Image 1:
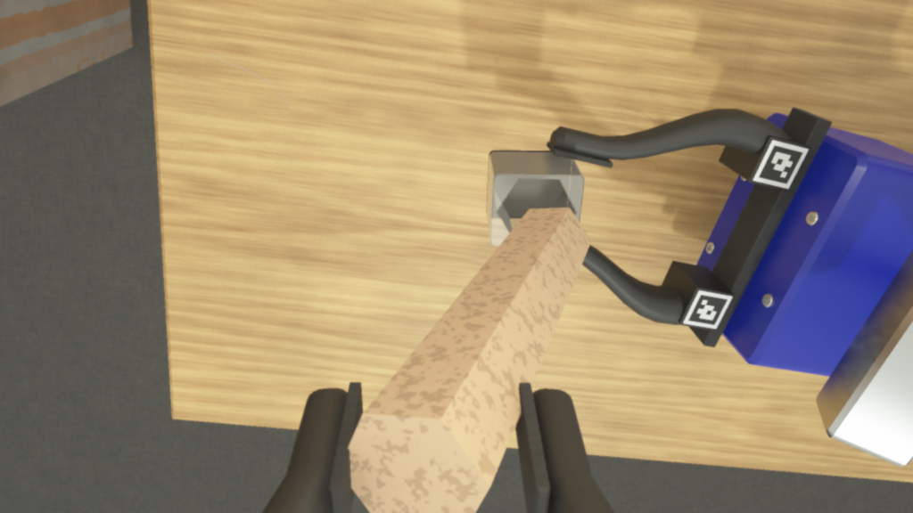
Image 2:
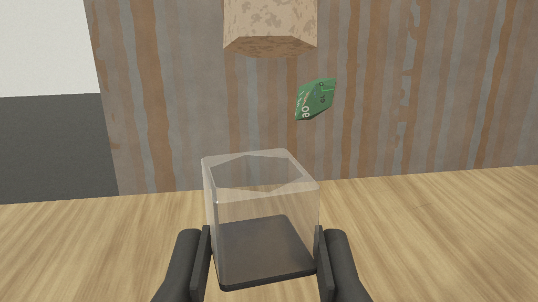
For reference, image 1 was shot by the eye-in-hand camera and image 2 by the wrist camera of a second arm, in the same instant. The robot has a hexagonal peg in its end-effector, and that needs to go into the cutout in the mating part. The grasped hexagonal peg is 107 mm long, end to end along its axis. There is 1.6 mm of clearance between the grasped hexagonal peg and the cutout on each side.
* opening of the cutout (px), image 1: [536, 212]
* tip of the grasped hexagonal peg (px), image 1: [551, 241]
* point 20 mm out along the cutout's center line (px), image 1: [545, 238]
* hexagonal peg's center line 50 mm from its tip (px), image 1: [510, 311]
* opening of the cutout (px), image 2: [255, 170]
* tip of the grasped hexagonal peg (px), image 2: [269, 47]
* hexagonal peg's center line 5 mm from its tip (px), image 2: [269, 26]
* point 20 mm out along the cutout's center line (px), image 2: [252, 95]
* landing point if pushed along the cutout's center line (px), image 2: [272, 168]
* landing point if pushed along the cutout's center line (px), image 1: [537, 199]
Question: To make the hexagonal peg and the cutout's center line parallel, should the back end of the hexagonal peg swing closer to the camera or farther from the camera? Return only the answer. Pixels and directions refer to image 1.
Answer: farther
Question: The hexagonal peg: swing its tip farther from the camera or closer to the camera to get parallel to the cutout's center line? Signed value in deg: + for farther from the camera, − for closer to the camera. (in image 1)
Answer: -14
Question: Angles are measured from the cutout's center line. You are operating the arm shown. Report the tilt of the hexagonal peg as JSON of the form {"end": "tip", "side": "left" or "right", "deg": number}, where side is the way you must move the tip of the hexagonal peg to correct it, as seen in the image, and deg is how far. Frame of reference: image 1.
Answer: {"end": "tip", "side": "left", "deg": 15}
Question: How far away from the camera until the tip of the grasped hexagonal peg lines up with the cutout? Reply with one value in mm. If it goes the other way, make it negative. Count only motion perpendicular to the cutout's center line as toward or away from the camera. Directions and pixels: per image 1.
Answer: 4.3
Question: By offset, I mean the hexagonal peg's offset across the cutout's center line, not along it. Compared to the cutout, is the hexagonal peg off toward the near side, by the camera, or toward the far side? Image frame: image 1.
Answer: Toward the near side, 4.3 mm.
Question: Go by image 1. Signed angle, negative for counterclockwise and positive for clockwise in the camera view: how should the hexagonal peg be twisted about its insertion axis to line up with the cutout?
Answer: 9°
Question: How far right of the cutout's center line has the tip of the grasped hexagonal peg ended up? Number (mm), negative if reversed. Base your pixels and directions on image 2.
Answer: 4.5
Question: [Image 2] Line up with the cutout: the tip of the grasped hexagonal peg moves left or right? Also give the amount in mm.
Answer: left, 4.5 mm
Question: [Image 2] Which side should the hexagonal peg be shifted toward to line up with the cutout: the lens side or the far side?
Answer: the lens side
